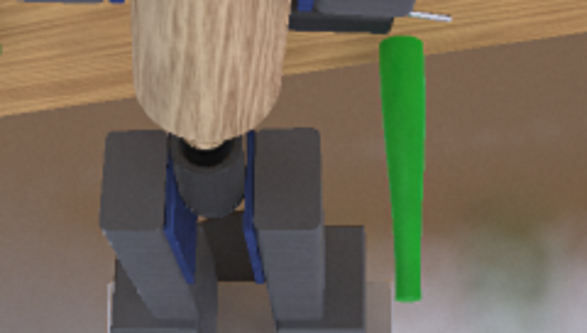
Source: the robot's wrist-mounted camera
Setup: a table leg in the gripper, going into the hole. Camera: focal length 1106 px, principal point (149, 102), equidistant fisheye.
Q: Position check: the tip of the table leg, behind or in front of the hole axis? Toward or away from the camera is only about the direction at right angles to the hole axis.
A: In front

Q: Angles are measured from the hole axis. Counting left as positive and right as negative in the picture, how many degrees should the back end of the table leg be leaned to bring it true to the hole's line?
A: 5°

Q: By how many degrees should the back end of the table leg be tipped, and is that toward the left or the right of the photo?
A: 5°, toward the left.

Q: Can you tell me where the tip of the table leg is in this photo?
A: (204, 126)

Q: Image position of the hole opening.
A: (205, 141)

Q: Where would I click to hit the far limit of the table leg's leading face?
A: (201, 102)

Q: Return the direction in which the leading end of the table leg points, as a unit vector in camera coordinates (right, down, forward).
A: [0.02, 0.45, 0.89]

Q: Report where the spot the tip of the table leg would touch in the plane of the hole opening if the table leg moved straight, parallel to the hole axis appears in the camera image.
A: (209, 159)

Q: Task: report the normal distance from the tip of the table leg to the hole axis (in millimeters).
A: 4
